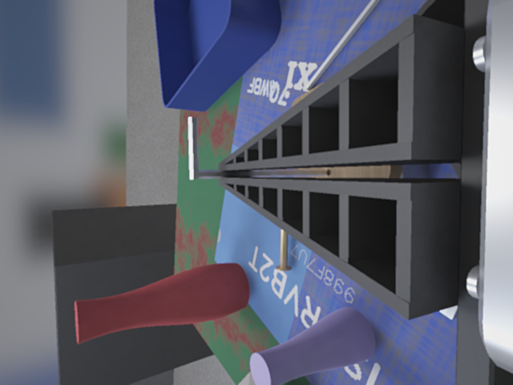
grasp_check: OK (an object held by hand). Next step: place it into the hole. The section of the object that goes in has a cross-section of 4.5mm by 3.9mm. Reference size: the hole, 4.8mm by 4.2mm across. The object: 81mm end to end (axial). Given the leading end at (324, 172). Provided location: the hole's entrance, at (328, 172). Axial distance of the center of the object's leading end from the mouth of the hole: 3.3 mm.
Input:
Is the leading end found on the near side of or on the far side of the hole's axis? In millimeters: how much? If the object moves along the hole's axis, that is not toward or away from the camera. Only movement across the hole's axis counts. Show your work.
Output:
Leading end at (324, 172), hole at (328, 172)
Gap along the axis ≈ 3.3 mm
Pushed straight in, it lands at (329, 172)
Its miss has a component of 0.9 px to the near side
Scale that way ≈ 0.99 px/mm
Offset = 0.9 / 0.99 = 0.9 mm
=> near side, 0.9 mm

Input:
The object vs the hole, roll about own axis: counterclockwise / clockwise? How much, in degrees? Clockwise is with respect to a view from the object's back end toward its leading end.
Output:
Can't tell exactly from this view: probably between 14 degrees clockwise and 39 degrees counterclockwise. I'd look again from closer, or from another side.
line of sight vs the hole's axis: 55 degrees
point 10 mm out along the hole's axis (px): (314, 172)
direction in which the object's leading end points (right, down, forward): [0.91, -0.04, 0.42]
